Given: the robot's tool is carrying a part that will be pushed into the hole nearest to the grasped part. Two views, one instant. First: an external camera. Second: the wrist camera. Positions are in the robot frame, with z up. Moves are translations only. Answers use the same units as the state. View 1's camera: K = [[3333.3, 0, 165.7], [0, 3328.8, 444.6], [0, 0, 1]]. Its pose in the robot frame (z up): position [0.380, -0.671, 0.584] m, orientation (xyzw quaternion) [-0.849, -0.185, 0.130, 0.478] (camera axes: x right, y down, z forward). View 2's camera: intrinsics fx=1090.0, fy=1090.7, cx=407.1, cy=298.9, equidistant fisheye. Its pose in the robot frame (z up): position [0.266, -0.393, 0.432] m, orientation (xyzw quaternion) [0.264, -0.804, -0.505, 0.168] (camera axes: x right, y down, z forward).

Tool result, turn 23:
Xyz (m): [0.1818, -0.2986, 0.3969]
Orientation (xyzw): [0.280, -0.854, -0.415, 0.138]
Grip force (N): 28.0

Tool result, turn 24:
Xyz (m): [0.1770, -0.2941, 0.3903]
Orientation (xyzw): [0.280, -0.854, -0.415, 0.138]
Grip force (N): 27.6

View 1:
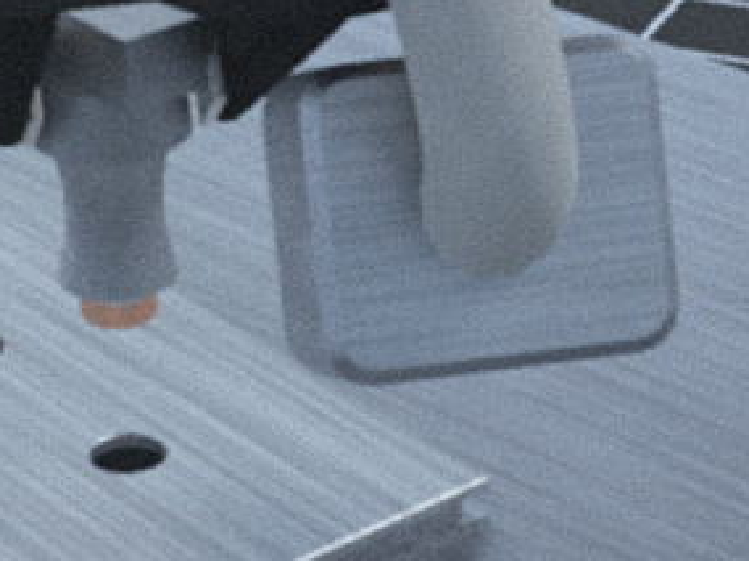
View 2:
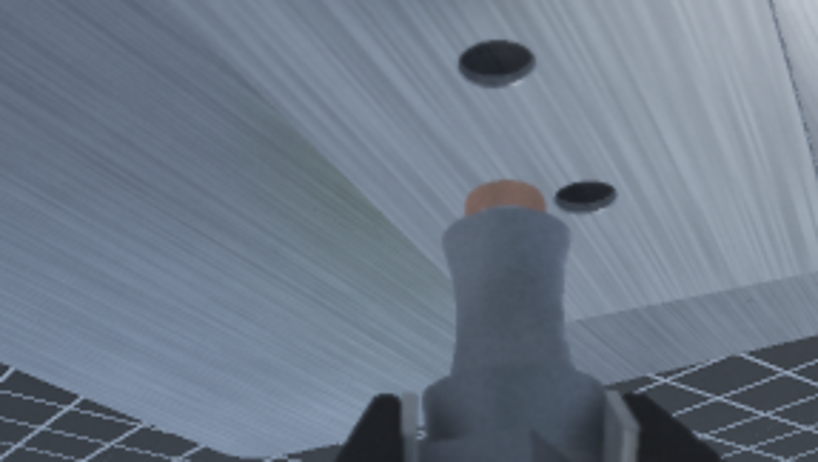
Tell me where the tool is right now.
[0.1770, -0.2941, 0.3903]

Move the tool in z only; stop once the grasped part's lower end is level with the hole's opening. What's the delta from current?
[0.0000, 0.0000, -0.0238]

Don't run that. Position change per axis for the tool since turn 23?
[-0.0048, 0.0045, -0.0066]
